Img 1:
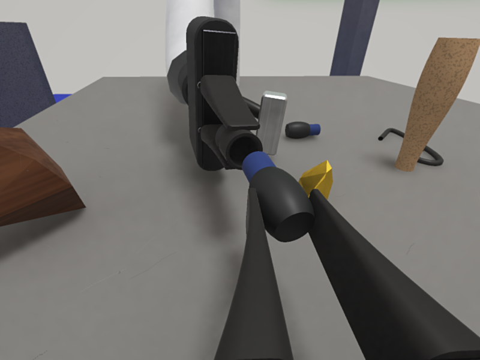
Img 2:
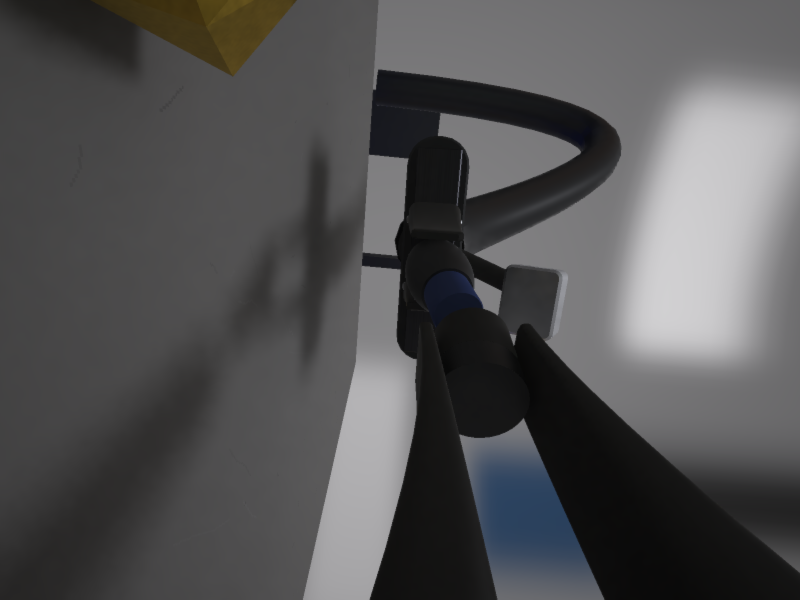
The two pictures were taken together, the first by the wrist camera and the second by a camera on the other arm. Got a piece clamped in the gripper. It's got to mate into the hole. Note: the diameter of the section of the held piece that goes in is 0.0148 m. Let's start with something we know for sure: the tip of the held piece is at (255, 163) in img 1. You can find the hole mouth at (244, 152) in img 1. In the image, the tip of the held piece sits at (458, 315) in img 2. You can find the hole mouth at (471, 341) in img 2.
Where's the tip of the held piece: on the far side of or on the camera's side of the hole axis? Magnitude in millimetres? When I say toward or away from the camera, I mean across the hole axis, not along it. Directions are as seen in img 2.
4.1 mm to the camera's side
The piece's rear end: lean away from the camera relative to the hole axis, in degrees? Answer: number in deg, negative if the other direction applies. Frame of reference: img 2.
-3
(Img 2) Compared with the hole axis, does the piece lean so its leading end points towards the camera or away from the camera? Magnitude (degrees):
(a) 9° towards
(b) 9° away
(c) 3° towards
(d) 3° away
d
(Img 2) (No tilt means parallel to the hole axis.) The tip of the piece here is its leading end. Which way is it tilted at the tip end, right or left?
right
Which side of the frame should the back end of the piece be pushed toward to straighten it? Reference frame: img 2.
Right
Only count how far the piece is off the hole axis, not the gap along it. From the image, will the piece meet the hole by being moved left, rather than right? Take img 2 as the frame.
No
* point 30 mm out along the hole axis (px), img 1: (267, 177)
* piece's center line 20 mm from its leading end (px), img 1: (270, 188)
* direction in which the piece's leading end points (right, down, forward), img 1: [-0.30, -0.61, 0.73]
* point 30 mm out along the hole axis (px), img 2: (463, 293)
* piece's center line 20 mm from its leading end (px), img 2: (443, 285)
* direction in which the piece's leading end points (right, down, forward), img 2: [0.12, 0.45, -0.88]
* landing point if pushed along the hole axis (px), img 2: (460, 329)
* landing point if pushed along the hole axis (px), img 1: (250, 157)
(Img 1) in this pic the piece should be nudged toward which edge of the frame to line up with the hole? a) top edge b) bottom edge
a
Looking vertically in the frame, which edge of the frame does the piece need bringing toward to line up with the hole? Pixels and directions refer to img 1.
The top edge
